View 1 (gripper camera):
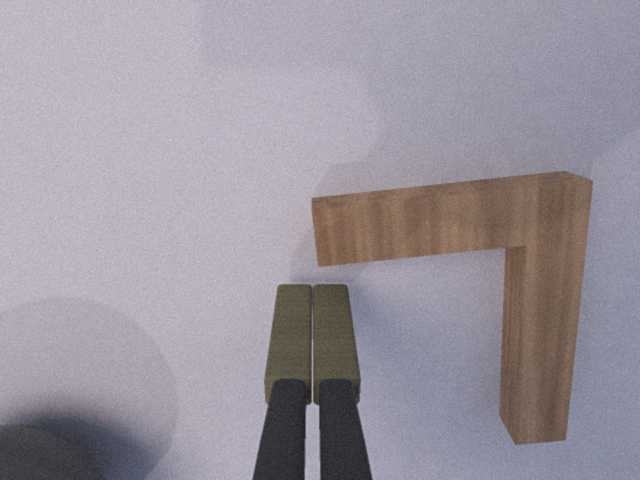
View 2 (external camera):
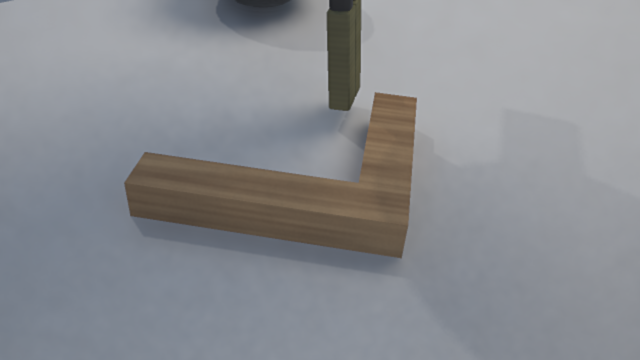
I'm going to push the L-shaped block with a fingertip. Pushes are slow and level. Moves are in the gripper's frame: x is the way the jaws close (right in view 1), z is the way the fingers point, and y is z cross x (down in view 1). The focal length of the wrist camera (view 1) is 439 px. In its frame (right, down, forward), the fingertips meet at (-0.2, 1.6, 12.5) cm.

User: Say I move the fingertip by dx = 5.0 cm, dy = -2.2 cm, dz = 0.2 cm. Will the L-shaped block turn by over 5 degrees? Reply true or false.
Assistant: true

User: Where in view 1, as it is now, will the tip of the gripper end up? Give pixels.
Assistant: (496, 221)

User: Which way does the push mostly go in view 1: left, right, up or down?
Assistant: right

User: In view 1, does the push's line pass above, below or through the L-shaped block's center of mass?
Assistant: Above it
